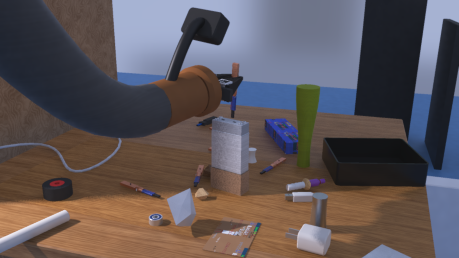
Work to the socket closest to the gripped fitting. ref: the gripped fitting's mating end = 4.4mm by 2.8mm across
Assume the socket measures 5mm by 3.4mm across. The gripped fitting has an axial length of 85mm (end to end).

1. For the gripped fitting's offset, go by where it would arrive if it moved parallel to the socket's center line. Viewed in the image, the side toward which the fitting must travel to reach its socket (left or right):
Right
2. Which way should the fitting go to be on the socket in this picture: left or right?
right
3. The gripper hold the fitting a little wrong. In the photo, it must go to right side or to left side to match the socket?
Right side
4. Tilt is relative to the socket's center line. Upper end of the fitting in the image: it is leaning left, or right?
right
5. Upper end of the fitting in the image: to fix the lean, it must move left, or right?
left
